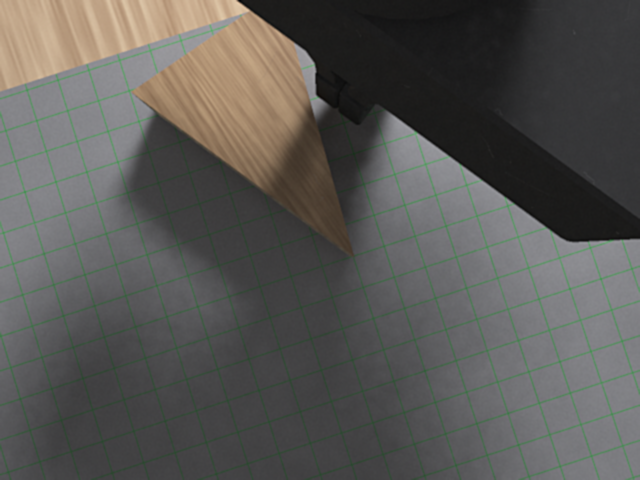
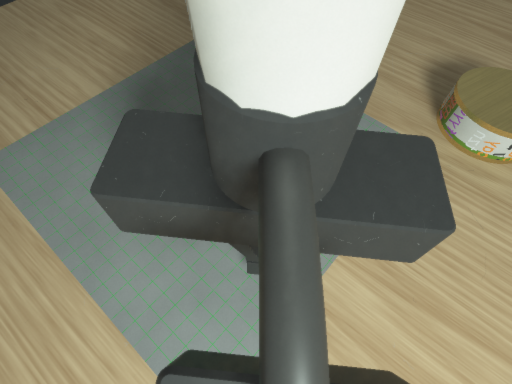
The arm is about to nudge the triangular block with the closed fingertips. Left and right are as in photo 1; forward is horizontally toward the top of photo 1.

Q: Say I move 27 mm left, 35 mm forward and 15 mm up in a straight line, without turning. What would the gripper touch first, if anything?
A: The triangular block
